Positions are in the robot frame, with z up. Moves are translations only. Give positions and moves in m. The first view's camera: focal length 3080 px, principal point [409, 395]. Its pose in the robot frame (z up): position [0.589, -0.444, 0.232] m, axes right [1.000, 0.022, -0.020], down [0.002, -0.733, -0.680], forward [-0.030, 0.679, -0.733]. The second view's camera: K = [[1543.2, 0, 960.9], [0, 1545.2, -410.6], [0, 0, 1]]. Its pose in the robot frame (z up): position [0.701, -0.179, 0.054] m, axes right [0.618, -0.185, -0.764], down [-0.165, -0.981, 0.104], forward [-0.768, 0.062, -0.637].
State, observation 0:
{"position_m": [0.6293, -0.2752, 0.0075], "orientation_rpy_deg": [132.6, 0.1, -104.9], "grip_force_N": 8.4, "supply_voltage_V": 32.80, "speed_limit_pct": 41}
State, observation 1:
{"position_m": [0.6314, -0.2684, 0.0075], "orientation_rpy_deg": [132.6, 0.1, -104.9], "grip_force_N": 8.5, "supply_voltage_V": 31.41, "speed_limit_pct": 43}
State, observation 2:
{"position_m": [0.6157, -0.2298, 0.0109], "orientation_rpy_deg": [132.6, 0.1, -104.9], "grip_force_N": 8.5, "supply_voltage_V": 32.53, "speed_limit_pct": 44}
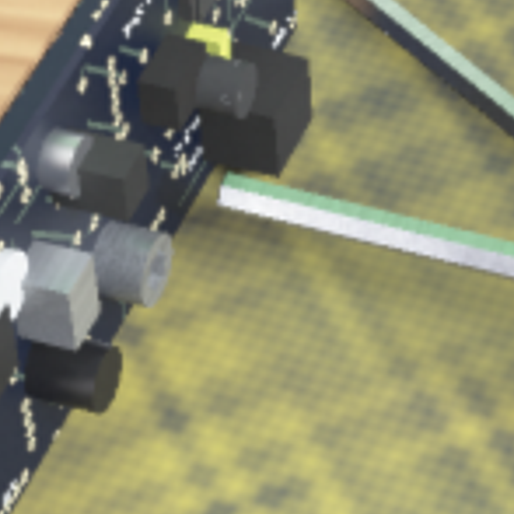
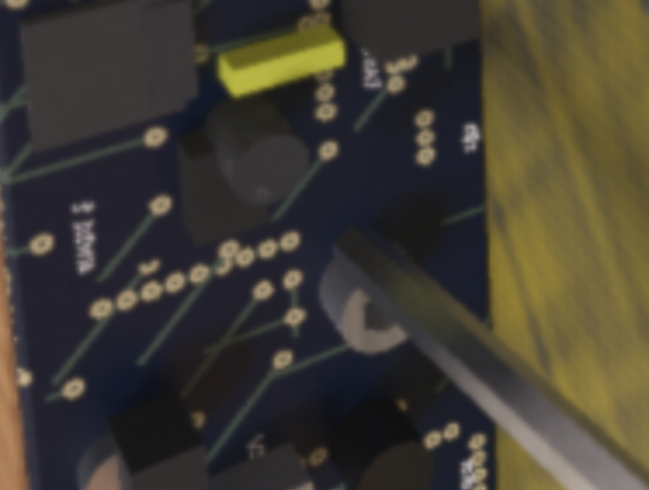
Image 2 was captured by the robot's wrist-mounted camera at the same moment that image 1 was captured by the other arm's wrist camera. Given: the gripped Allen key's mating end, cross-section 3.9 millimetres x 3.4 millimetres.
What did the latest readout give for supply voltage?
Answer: 32.53 V
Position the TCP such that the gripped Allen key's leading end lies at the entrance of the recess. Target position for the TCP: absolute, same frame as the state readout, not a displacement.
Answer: [0.6093, -0.2377, 0.0073]
